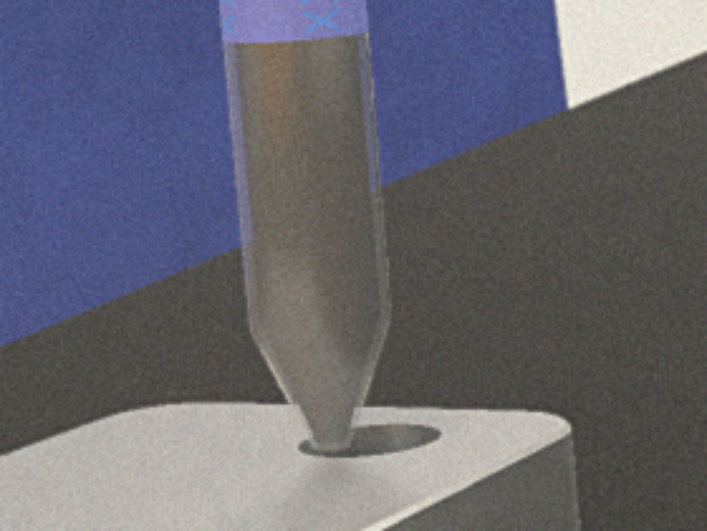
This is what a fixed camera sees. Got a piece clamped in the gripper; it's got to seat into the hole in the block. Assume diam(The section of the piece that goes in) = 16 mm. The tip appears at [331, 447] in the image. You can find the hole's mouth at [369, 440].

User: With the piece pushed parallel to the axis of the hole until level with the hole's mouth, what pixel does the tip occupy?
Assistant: [332, 458]
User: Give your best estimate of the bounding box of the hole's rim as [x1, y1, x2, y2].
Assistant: [297, 423, 441, 457]
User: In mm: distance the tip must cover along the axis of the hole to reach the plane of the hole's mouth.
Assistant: 1 mm
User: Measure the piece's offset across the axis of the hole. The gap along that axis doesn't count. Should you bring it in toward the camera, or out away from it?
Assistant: Out away from it
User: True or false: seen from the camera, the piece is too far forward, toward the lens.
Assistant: True
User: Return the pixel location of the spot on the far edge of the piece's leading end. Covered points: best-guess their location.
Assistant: [331, 443]
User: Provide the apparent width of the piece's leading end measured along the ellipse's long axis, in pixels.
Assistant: 35
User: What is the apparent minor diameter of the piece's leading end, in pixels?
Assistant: 8
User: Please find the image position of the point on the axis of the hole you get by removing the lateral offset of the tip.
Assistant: [368, 429]
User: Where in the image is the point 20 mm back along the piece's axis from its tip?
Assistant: [316, 274]
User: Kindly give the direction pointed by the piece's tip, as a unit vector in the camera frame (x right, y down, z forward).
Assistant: [0.07, 0.99, 0.15]
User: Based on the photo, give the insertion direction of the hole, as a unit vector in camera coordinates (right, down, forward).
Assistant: [0.07, 0.99, 0.15]
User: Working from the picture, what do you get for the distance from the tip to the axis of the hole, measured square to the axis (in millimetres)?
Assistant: 9
